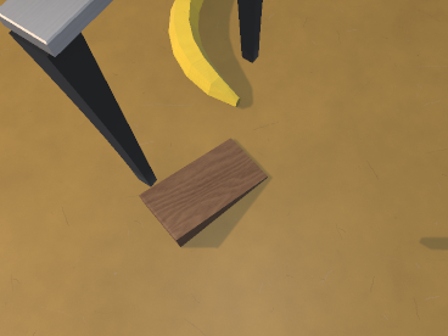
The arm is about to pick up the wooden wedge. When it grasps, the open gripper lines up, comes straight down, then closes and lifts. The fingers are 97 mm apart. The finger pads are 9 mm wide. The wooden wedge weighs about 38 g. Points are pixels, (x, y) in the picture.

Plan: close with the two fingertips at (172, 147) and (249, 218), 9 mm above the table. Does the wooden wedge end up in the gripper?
Yes.
